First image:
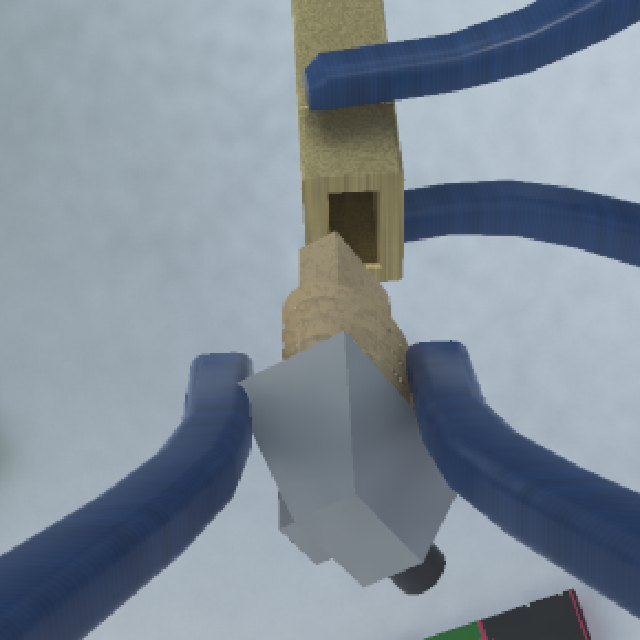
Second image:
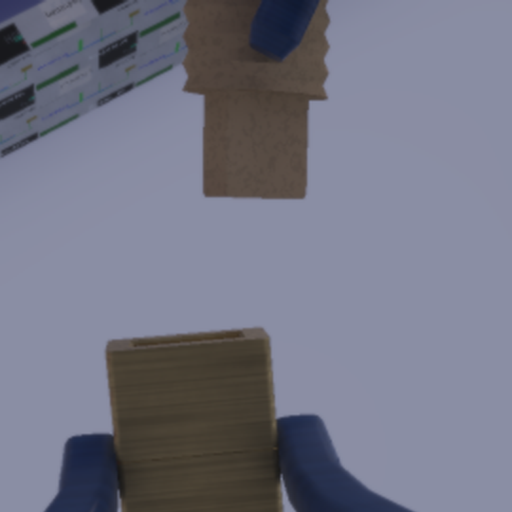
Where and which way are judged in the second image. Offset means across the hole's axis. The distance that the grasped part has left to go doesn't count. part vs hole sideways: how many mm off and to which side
9 mm, right
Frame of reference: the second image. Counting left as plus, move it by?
9 mm
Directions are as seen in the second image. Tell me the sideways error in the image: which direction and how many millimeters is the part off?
Right, 9 mm
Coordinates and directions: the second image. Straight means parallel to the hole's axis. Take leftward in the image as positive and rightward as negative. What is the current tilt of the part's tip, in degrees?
6°
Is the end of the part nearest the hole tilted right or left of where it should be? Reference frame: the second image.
left
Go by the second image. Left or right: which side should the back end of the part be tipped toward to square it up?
Left
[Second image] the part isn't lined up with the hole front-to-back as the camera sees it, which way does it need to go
forward, toward the camera
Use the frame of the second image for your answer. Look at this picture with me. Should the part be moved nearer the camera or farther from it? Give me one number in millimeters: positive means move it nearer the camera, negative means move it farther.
+2 mm
